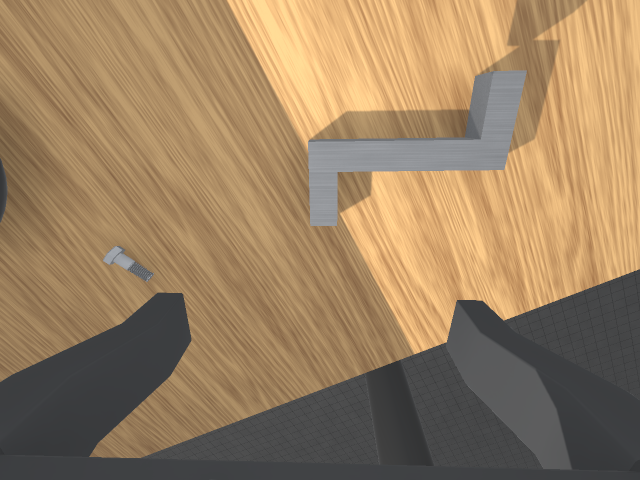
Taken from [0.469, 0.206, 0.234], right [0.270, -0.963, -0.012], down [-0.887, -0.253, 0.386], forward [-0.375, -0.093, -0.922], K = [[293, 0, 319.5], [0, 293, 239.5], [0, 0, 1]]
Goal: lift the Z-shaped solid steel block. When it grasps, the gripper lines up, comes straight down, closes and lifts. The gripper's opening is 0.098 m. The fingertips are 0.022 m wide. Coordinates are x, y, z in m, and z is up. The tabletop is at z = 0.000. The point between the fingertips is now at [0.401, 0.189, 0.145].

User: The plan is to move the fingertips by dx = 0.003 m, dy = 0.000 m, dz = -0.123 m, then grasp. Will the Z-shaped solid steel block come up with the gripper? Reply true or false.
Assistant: false
